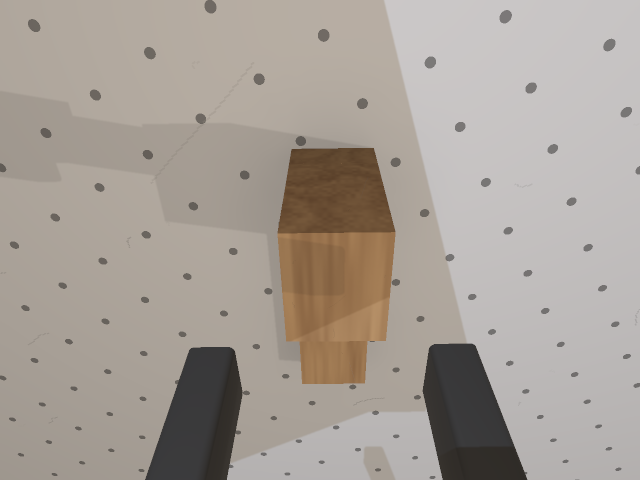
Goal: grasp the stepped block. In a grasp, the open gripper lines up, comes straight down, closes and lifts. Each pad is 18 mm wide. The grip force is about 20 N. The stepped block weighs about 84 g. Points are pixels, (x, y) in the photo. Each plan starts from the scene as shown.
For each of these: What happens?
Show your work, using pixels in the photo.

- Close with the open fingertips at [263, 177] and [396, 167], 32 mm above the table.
Way in: clear.
The fingers overlap it by 34 mm from their tips.
Width at the pads: 33 mm
Once gripped, the pads press on it head-on.
Weight: about 84 g
Center of mass: [333, 265], 41 mm horizontally from the middle of where it's gripped
The pads can hold that.
Answer: It's held firmly, and lifts cleanly.

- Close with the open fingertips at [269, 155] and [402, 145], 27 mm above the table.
Way in: clear.
The fingers overlap it by 38 mm from their tips.
They only catch its edge, so the first finger pushes it aside.
Answer: A finger catches its edge, and pushes it aside.

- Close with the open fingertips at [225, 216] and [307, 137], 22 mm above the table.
Way in: clear.
The fingers overlap it by 44 mm from their tips.
They meet a corner or a slope.
That's too steep for friction to hold.
Answer: It slips out as the fingers close.
